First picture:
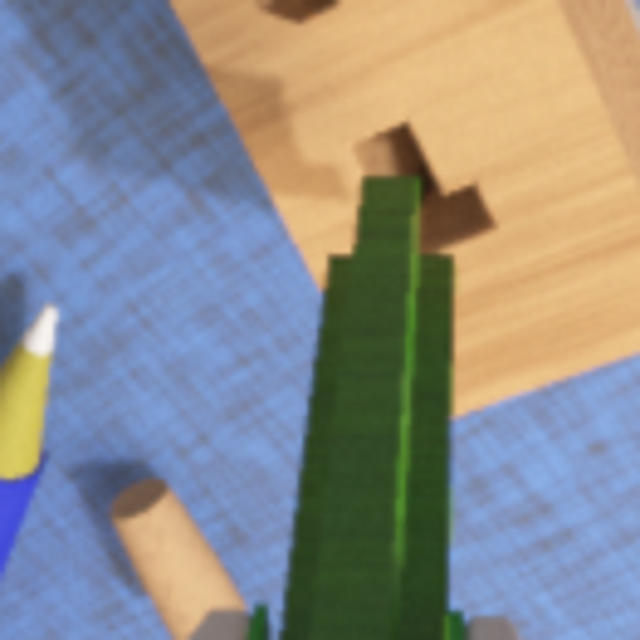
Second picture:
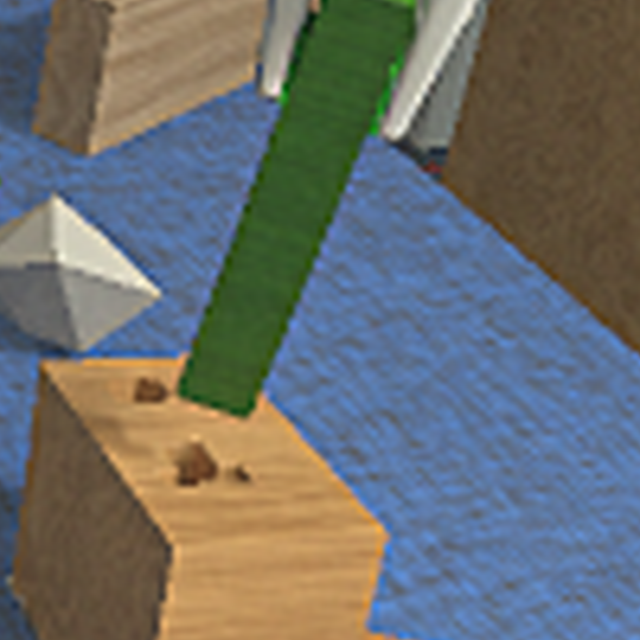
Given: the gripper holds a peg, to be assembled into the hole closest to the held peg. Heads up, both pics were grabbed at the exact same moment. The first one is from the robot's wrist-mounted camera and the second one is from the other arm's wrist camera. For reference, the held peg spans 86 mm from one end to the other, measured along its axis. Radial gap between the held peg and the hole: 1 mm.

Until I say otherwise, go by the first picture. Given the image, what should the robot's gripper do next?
Tilt the peg's tail end 9° left and 14° up in the image, pivoting on its tip. Twist it 26° counterclockwise, as seen from its tail end. Shift the peg 1.5 mm left and 0.8 mm down in the image. Then guide it straight in.
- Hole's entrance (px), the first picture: (406, 192)
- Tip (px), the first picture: (391, 229)
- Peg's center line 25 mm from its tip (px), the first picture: (379, 374)
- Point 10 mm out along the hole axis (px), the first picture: (388, 220)
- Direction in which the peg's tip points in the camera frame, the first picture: [0.00, -0.68, 0.73]
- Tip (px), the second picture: (215, 386)
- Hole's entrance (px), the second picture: (194, 461)
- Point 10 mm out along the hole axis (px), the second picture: (202, 412)
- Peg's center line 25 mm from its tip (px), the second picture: (258, 278)
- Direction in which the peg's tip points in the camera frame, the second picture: [-0.18, 0.69, 0.70]
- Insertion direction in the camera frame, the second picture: [-0.07, 0.87, 0.49]
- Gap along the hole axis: 15.2 mm
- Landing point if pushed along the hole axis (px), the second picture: (202, 461)
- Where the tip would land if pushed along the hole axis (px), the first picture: (419, 186)
